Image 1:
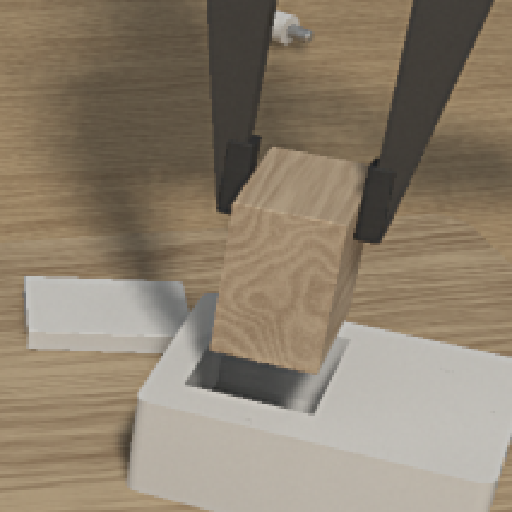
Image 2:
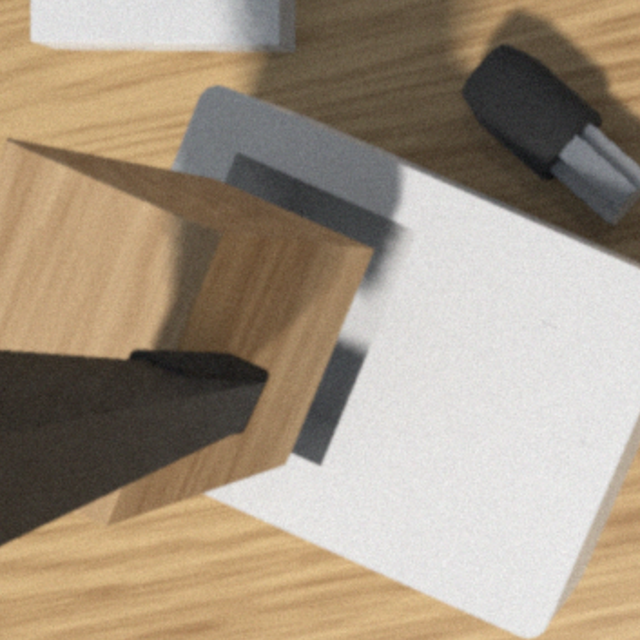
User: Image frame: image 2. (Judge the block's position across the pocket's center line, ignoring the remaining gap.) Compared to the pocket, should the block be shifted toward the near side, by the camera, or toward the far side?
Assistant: Toward the far side, 1 mm.
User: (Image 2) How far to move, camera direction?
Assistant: 1 mm away from the camera.
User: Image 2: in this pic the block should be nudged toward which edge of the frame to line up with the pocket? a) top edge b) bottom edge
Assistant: a
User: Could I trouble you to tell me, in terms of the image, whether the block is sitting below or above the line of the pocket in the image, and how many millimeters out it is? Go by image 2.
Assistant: Below, 2 mm
